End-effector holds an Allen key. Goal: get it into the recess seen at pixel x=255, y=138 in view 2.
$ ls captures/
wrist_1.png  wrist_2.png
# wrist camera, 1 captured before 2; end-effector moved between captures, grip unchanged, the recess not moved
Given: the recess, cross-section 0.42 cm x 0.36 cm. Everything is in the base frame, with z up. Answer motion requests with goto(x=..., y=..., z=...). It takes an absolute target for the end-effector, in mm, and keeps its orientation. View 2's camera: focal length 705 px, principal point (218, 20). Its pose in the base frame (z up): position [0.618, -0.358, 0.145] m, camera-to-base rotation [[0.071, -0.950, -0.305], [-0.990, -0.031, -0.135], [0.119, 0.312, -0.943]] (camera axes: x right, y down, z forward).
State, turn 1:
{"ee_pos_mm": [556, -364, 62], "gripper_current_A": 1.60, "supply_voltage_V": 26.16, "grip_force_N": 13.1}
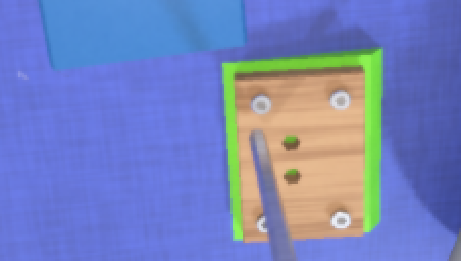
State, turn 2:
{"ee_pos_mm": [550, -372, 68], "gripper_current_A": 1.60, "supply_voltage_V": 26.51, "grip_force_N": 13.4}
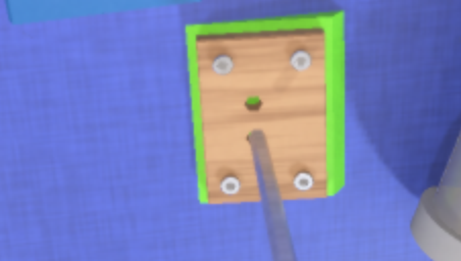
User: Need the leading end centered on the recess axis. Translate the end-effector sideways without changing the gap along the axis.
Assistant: goto(x=545, y=-372, z=68)
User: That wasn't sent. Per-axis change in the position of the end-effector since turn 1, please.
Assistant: [-6, -8, 6]
